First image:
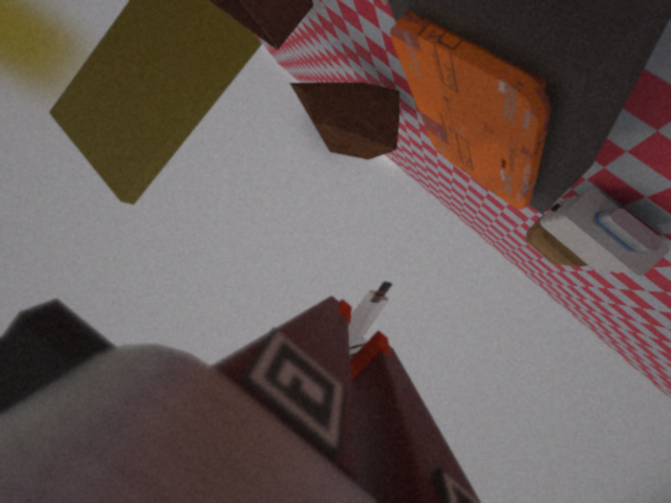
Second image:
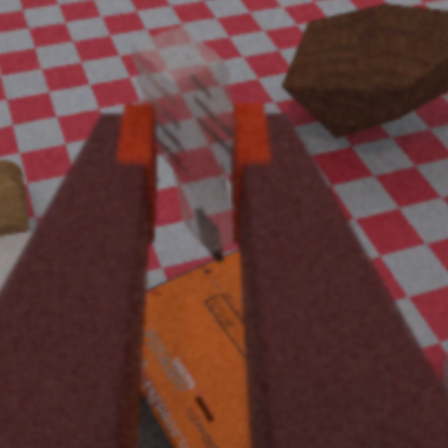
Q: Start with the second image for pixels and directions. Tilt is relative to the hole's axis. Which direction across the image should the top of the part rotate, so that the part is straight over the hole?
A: Right
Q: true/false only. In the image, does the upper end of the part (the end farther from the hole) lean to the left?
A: true
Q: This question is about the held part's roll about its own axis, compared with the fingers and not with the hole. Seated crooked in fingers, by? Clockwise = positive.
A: -29°
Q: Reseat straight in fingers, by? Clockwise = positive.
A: +29°
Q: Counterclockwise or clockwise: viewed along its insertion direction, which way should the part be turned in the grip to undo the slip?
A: It should be turned clockwise in the grip.
